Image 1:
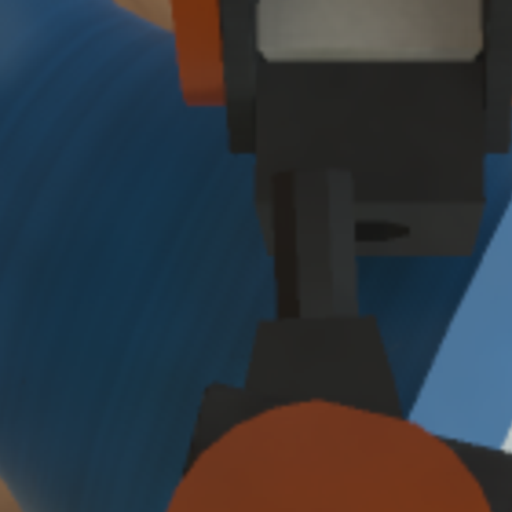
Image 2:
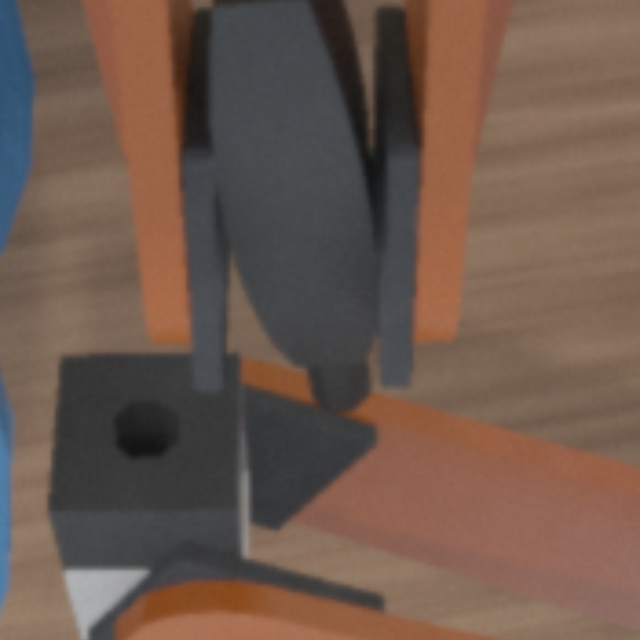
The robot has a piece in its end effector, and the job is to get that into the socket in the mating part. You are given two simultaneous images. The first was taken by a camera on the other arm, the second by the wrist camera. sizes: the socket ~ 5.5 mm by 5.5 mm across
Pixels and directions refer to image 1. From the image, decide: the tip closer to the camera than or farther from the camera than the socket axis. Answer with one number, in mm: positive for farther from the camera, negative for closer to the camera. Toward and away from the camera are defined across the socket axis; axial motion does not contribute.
-15.6
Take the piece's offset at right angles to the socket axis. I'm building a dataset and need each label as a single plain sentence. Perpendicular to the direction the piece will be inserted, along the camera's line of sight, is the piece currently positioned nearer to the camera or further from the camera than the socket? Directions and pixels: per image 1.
It is positioned nearer to the camera.
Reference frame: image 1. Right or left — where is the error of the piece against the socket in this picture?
Left
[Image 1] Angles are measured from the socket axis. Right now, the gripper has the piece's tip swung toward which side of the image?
Left
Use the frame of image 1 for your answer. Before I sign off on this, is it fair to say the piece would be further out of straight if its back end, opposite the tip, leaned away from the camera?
Yes
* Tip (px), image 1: (311, 174)
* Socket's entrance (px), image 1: (369, 231)
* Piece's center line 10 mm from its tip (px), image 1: (318, 342)
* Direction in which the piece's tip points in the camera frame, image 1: [-0.05, -0.98, 0.18]
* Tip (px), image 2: (341, 388)
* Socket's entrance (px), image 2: (145, 429)
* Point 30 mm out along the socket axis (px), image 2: (107, 178)
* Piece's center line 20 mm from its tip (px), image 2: (313, 240)
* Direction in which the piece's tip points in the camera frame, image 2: [0.12, 0.53, 0.84]
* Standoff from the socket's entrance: 0.4 mm
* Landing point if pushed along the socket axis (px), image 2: (341, 391)
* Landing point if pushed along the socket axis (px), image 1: (312, 167)
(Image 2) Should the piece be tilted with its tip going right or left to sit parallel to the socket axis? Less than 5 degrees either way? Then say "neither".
Left
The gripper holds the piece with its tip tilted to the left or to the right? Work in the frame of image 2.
The tip is tilted to the right.
